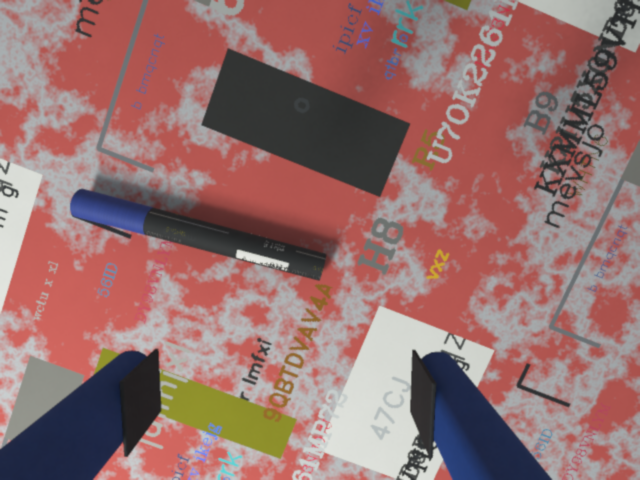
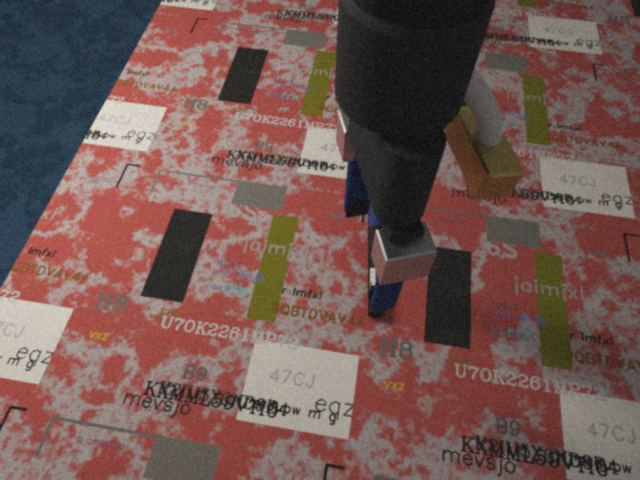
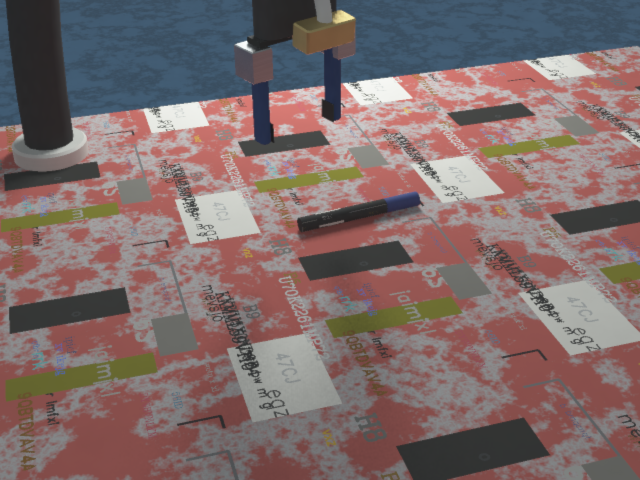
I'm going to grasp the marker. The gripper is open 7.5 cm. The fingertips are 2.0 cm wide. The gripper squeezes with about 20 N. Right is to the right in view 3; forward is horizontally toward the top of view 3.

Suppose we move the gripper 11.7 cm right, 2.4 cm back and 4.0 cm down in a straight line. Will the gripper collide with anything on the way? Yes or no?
No
